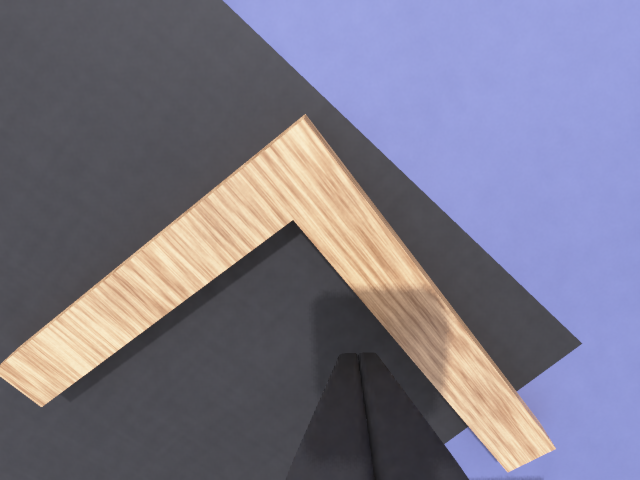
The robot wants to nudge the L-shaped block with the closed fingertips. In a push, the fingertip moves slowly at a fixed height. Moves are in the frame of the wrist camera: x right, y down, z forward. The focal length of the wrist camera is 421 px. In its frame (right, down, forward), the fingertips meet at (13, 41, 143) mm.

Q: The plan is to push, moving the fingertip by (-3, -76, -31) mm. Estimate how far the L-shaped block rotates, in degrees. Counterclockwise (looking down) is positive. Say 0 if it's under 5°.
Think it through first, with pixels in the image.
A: The push goes from (357, 362) to (358, 110).
In the image, it goes mostly up.
The center of mass is at (300, 306).
The push's line passes right of the center of mass.
Pushing up, right of the center of mass, turns it counterclockwise.
Answer: 32
